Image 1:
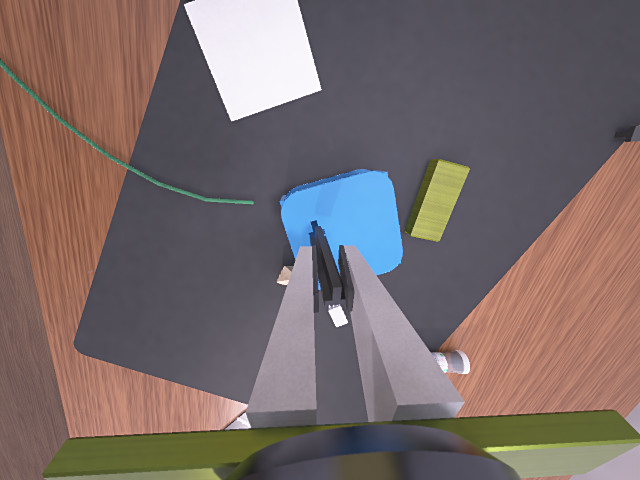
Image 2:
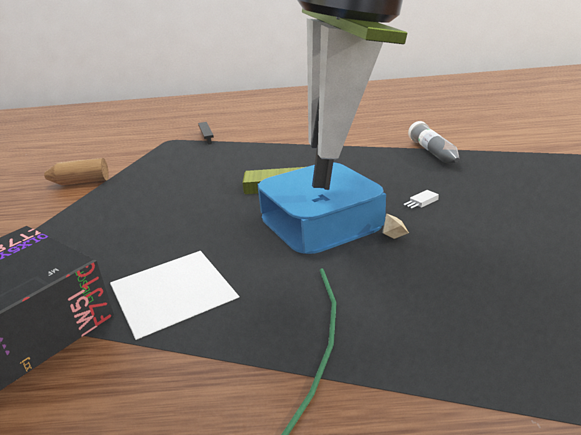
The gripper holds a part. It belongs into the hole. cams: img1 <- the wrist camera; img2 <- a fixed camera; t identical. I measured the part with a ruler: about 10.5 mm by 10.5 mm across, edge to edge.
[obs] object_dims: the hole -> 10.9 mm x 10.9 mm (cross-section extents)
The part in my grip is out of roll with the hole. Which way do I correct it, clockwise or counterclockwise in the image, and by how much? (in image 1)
Counterclockwise, by 14.6°.
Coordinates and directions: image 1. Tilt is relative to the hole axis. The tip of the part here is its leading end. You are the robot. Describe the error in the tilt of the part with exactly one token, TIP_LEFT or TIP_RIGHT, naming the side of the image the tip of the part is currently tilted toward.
TIP_LEFT
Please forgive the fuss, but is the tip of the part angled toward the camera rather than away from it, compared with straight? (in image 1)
Yes
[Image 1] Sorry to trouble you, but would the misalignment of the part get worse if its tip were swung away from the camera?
No
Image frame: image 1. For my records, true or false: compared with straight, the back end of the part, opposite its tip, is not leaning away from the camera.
False
